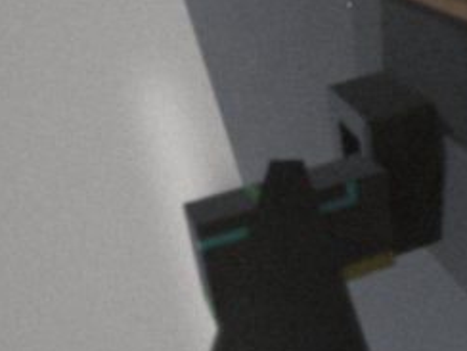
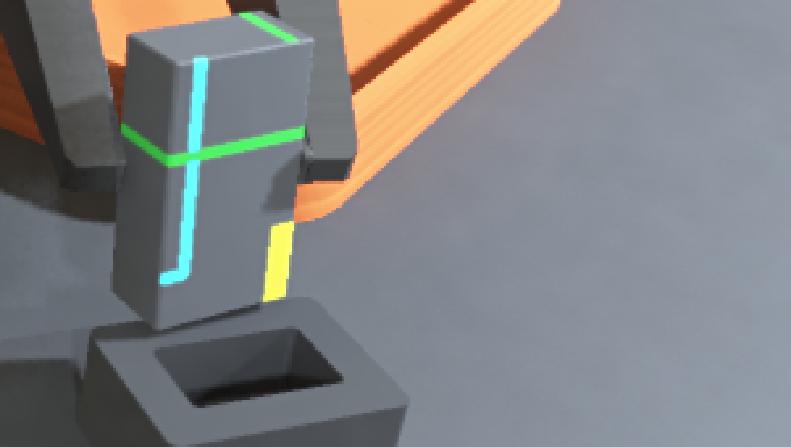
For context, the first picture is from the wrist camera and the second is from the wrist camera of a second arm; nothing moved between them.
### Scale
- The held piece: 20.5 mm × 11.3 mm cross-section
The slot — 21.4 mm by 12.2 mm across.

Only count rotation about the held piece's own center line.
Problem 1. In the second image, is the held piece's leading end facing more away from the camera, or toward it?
Away

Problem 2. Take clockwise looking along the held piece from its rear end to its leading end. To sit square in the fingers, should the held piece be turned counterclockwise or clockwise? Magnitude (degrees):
Clockwise, 21°

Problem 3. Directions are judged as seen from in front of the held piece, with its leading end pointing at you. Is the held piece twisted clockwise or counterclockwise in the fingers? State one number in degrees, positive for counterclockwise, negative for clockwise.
-21

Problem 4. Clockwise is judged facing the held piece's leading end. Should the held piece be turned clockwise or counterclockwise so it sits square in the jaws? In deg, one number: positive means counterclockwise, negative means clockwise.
21
